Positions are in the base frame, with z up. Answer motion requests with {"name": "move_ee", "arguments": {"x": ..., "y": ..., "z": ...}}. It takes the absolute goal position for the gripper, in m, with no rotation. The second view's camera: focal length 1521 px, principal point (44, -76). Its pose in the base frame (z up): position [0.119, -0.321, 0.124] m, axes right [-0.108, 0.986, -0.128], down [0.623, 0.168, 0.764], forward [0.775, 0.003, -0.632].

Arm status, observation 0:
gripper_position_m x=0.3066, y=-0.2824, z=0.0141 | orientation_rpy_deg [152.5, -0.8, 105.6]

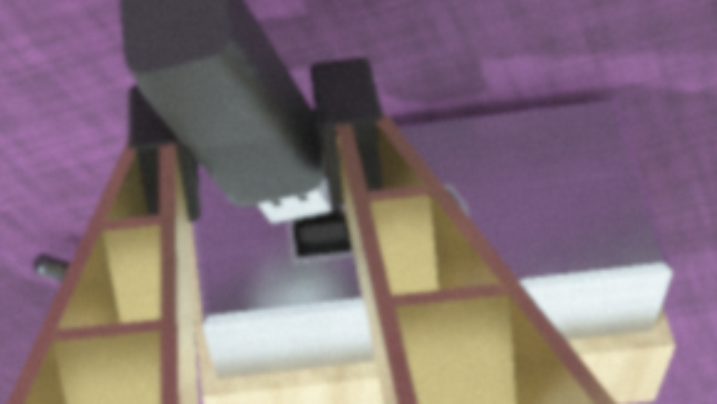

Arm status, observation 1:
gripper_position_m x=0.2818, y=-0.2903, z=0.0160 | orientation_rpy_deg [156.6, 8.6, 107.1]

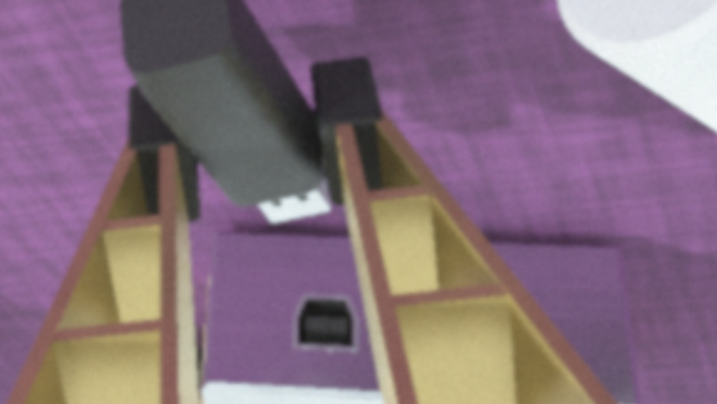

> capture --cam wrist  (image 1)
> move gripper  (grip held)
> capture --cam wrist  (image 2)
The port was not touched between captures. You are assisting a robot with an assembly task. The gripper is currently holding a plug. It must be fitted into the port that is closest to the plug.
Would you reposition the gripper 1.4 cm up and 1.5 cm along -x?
{"name": "move_ee", "arguments": {"x": 0.2668, "y": -0.2903, "z": 0.0300}}

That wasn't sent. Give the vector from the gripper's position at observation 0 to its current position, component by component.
x=-0.0248, y=-0.0079, z=0.0019
